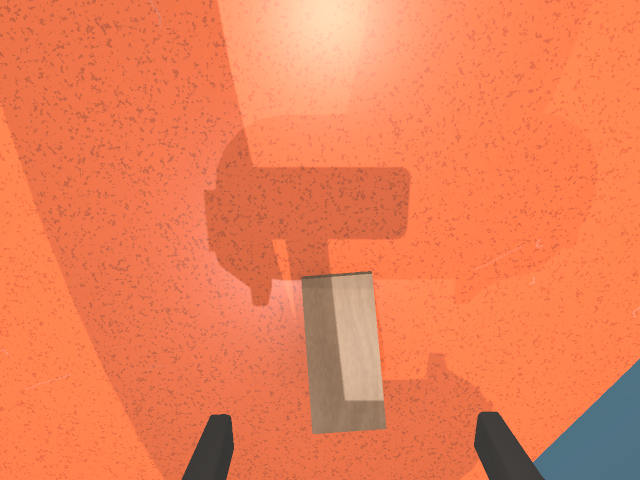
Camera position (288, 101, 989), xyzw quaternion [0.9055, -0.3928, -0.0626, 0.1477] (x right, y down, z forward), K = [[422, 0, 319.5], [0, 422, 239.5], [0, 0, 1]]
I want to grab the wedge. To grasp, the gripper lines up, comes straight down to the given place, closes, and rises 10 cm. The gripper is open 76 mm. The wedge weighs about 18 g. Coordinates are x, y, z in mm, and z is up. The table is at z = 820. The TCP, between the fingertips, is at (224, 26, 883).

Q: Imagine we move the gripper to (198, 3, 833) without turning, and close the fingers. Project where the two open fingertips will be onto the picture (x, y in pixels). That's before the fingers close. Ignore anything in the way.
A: (257, 411) and (426, 410)

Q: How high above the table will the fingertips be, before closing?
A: 13 mm

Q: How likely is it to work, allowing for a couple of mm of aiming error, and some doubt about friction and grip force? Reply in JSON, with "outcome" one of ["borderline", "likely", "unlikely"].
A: {"outcome": "borderline"}
